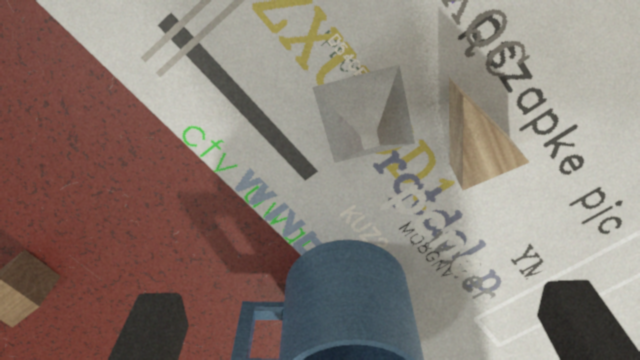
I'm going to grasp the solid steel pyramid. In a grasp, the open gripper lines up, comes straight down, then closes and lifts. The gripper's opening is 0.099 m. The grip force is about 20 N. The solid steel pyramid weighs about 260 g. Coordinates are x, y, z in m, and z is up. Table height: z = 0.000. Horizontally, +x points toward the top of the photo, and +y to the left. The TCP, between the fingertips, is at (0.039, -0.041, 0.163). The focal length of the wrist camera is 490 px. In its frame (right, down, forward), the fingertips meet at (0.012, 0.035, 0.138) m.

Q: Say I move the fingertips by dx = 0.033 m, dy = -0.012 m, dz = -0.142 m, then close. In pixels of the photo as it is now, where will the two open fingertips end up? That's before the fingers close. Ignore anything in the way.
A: (269, 58) and (467, 49)

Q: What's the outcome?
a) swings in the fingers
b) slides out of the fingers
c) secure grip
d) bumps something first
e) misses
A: e
